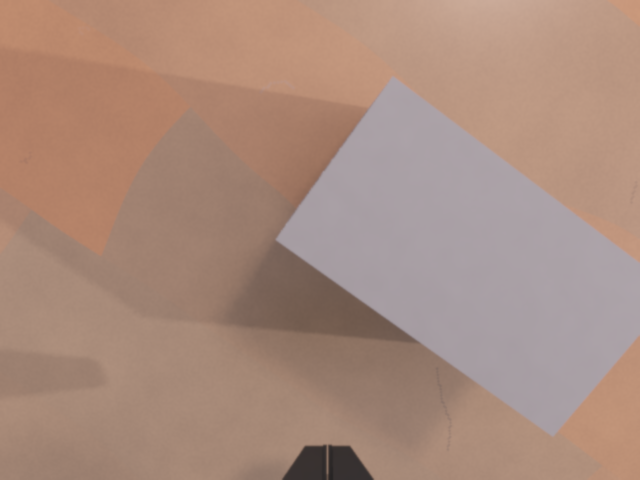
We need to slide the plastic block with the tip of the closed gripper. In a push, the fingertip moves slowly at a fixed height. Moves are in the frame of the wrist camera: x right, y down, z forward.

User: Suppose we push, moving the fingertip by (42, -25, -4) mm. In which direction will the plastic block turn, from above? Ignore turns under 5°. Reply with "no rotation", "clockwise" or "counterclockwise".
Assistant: counterclockwise
